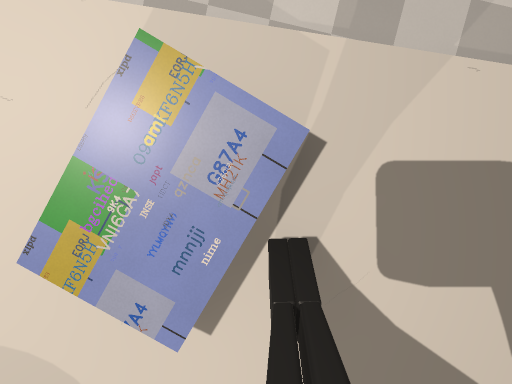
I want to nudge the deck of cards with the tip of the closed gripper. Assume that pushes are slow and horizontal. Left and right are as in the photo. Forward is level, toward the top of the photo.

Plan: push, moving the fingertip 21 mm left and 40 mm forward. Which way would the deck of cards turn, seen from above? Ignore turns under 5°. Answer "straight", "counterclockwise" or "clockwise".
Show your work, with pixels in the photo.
The push goes from [287, 257] to [233, 152].
In the photo, it goes mostly up.
The center of mass is at [167, 195].
The push's line passes right of the center of mass.
Pushing up, right of the center of mass, turns it counterclockwise.
Answer: counterclockwise
